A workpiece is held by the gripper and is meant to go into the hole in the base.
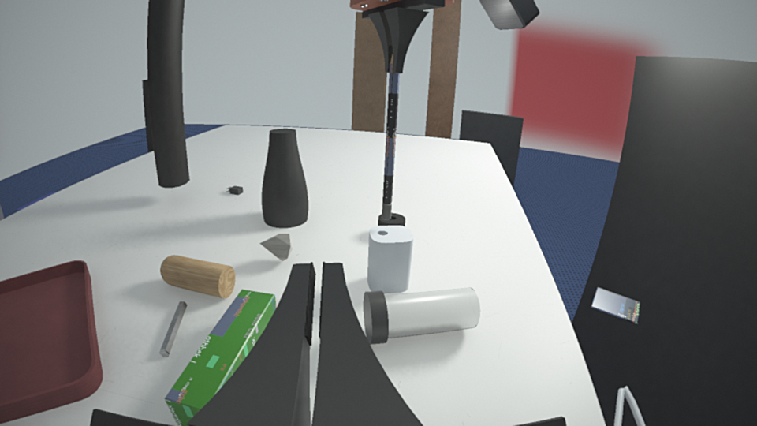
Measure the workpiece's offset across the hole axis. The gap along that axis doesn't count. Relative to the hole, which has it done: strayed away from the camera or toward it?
away
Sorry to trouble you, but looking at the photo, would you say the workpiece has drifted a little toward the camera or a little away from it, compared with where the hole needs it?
away
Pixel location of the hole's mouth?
(382, 232)
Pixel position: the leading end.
(386, 218)
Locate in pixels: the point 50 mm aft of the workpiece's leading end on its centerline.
(389, 155)
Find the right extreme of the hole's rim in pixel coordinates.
(388, 233)
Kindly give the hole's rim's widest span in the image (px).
11 px
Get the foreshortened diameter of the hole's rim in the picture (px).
5 px
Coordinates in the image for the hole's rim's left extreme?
(377, 232)
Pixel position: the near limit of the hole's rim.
(382, 235)
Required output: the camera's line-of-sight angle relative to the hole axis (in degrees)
64°
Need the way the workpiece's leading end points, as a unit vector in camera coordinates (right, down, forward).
[-0.05, 0.92, 0.39]
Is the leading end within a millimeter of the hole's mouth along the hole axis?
no
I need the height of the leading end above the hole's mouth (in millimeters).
7.9 mm
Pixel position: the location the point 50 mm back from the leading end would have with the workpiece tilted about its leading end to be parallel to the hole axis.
(389, 155)
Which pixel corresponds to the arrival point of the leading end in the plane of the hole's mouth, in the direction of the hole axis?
(385, 227)
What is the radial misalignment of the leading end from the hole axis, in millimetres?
9.5 mm
